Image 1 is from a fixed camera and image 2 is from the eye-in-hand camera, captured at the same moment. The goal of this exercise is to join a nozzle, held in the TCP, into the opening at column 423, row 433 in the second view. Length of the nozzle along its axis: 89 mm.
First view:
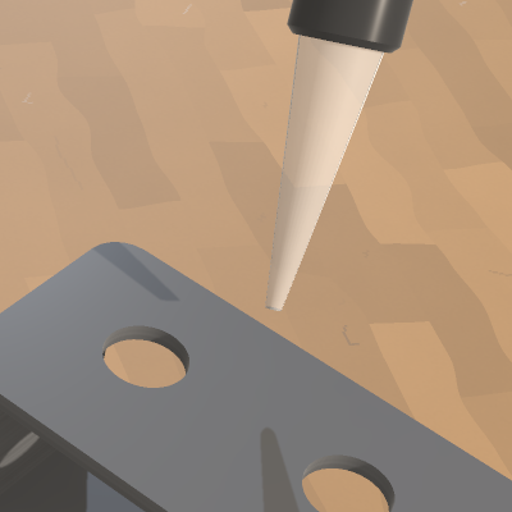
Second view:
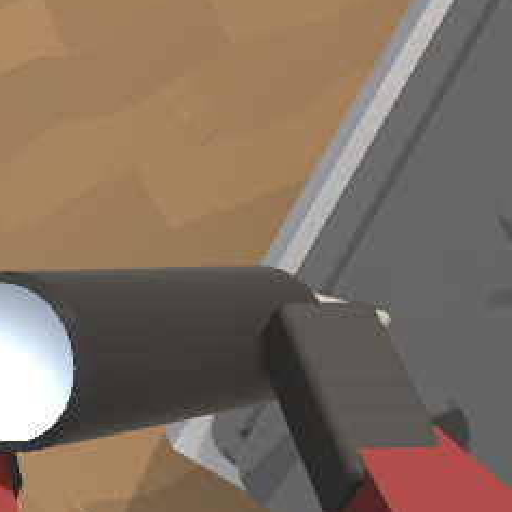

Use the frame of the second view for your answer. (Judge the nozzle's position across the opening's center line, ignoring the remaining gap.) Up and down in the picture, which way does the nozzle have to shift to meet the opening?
Down

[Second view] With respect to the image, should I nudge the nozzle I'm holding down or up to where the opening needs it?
down

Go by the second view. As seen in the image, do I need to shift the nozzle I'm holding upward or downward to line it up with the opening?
downward

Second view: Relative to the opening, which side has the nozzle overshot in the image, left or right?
Left

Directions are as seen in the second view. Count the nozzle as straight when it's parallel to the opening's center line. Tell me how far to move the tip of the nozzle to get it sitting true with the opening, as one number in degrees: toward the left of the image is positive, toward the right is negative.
31°

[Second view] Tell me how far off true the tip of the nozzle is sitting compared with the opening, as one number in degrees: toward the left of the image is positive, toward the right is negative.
-31°
